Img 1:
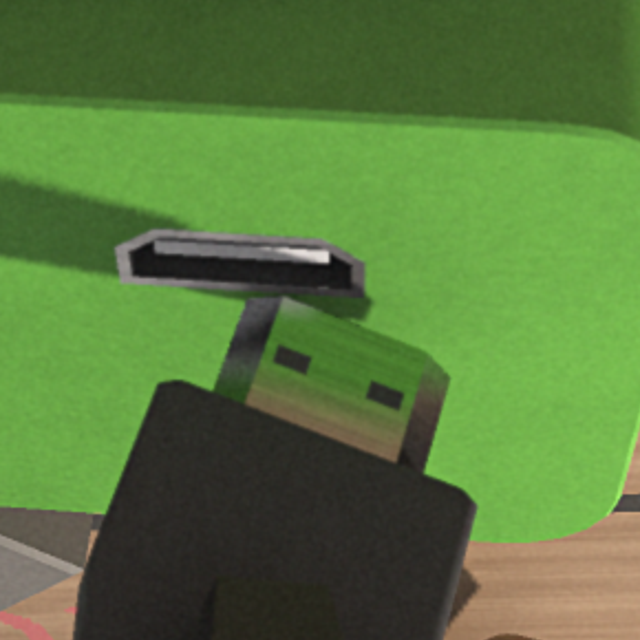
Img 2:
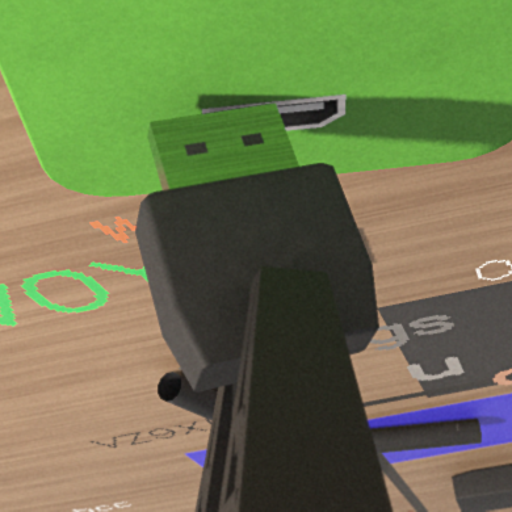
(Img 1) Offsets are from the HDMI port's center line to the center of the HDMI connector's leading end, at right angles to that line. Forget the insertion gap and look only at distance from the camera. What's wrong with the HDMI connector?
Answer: Too far from the camera.
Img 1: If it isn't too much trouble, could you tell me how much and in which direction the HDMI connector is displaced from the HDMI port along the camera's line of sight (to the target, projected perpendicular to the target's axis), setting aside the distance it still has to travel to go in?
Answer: 3.8 mm away from the camera
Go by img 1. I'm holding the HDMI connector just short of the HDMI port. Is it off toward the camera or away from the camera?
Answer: It's off away from the camera.
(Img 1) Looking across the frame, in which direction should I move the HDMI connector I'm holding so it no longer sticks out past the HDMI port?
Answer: To the left.
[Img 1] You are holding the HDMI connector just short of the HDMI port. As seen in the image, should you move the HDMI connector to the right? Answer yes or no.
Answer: No
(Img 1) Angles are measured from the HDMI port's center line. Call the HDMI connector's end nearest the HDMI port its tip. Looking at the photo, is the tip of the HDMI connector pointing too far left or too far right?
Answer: It's pointing too far right.
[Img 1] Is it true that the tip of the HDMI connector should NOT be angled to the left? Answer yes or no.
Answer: no
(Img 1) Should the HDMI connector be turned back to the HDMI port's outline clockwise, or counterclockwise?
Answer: counterclockwise
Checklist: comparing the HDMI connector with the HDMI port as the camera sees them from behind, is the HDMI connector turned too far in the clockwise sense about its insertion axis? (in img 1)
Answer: Yes
